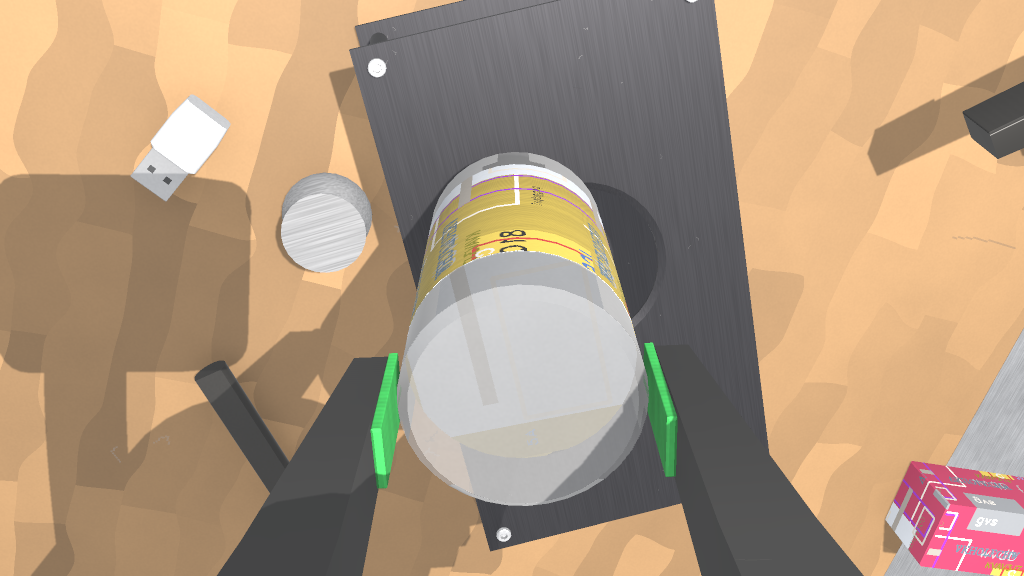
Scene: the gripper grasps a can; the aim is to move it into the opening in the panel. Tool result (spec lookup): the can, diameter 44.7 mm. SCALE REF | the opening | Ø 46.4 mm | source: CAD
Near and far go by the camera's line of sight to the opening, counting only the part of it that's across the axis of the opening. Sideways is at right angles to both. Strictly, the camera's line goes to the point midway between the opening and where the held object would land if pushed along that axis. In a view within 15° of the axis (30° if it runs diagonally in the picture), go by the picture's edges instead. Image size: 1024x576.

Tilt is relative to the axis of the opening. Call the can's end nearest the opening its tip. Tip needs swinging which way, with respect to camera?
Toward the camera.
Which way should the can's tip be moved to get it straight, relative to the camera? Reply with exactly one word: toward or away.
toward
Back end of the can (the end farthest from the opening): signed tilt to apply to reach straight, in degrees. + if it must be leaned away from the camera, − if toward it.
2.7°
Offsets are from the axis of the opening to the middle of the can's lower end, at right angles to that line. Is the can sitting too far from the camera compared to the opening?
No
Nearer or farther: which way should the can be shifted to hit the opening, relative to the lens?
Farther
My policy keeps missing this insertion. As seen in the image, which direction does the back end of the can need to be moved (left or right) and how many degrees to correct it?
Right, 5.4 degrees
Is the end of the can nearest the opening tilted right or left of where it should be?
right
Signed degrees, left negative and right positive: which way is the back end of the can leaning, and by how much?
-5.4°
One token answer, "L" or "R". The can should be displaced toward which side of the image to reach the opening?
R
